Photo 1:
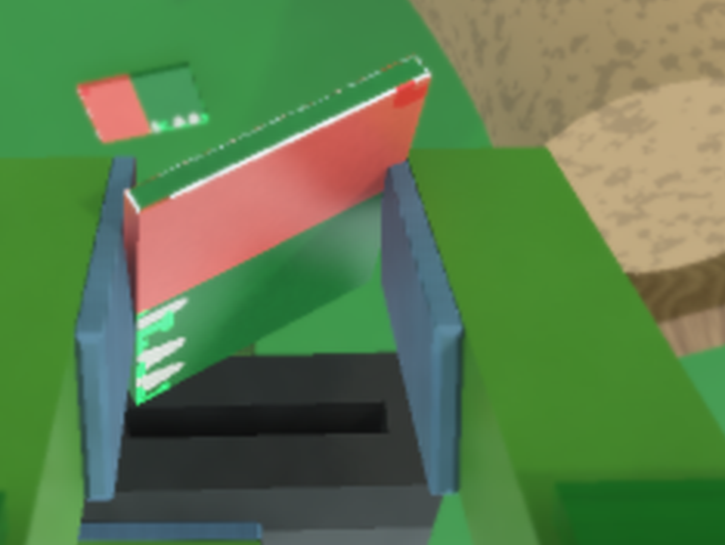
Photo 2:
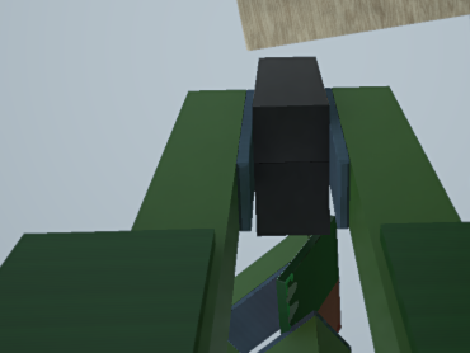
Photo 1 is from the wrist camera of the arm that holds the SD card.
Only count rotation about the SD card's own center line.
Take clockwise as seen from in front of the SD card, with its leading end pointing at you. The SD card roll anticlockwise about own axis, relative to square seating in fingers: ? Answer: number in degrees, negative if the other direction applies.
-30

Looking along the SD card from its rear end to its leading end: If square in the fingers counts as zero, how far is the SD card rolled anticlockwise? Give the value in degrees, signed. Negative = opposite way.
30

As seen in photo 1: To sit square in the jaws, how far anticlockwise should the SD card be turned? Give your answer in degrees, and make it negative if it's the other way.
-30

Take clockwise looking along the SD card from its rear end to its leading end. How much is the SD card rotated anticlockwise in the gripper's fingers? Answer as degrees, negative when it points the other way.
30
